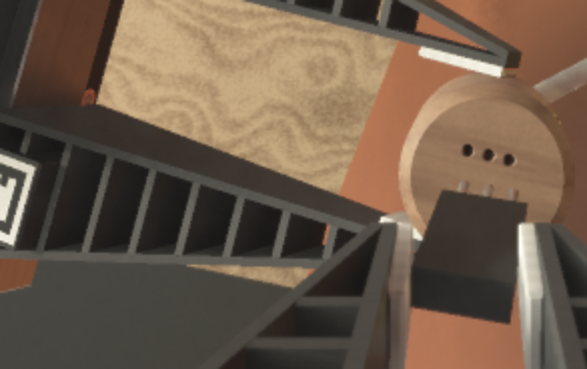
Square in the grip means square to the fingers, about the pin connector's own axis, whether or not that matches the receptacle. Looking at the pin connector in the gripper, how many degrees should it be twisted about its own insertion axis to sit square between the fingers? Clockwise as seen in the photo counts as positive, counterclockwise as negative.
-7°
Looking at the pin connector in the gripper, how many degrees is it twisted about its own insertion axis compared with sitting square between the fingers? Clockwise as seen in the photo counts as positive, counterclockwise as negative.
7°
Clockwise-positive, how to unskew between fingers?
-7°
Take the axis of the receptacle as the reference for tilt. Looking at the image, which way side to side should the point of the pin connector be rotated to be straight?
Left
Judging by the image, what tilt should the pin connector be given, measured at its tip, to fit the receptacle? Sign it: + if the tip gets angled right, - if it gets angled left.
-6°
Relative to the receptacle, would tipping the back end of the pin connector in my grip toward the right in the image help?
Yes
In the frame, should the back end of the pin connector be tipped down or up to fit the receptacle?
up
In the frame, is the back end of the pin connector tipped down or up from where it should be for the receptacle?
down
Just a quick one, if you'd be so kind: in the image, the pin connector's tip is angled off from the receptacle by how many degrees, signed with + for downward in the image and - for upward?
-8°
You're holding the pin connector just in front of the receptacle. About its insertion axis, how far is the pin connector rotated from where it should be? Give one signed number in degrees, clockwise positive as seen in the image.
-5°
